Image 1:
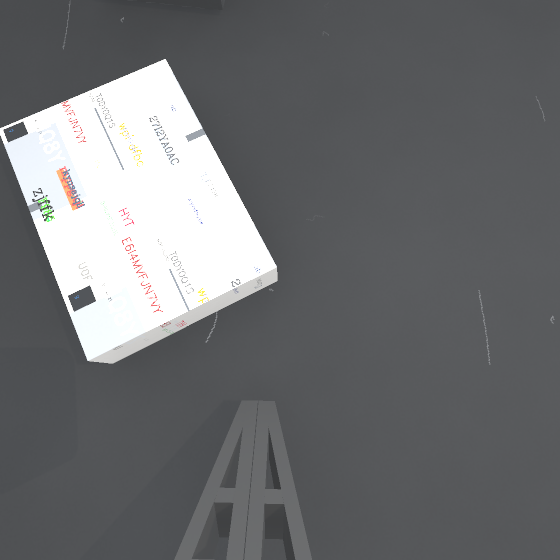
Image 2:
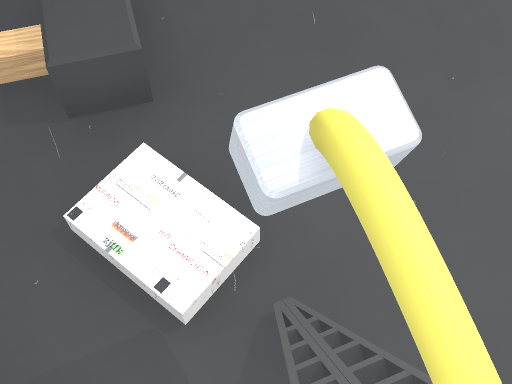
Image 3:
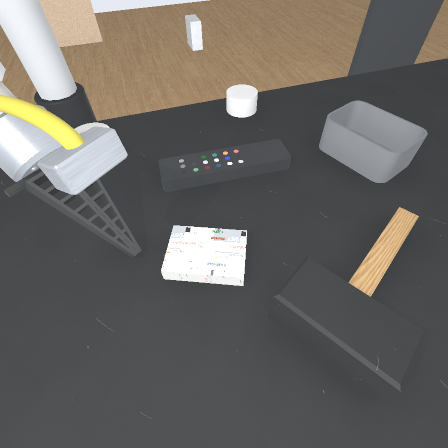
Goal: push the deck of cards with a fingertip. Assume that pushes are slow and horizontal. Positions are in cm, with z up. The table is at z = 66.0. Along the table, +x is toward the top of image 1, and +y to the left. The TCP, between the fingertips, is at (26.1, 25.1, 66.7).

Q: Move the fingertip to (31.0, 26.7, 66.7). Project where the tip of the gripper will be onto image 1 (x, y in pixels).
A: (213, 259)

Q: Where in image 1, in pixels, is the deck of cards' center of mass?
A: (139, 206)

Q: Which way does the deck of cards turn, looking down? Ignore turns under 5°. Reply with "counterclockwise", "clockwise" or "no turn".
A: counterclockwise
